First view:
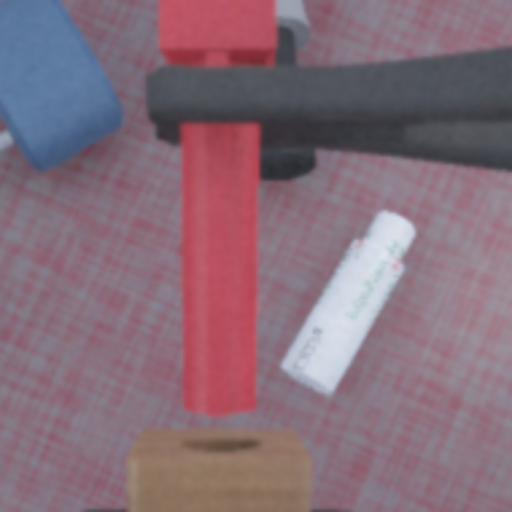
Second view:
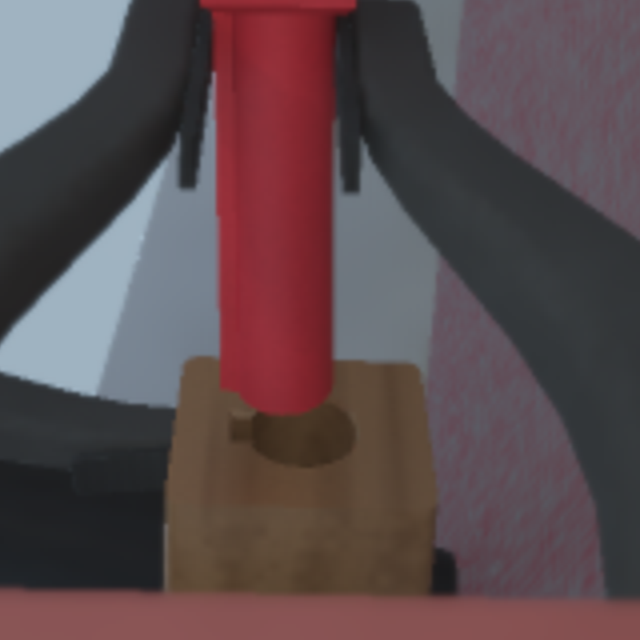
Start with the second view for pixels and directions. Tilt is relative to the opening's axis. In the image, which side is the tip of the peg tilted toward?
Right
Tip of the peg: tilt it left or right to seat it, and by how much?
Left by 2.4°
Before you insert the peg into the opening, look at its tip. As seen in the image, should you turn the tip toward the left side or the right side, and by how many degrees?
The left side, 2.4 degrees
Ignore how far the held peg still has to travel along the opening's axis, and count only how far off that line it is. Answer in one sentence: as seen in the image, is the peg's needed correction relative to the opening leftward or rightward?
Its needed correction is rightward.
